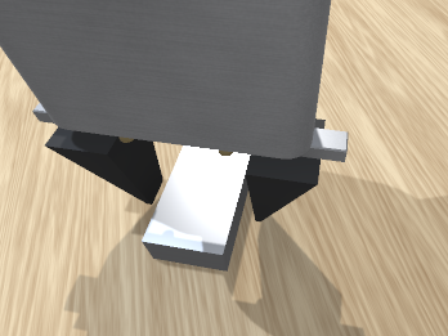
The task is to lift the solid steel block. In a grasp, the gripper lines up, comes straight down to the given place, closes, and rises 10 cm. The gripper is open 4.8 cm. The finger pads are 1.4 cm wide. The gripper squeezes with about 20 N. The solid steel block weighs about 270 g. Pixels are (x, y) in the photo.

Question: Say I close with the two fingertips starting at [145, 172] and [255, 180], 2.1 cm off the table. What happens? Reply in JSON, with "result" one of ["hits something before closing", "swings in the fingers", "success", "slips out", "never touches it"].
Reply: {"result": "never touches it"}
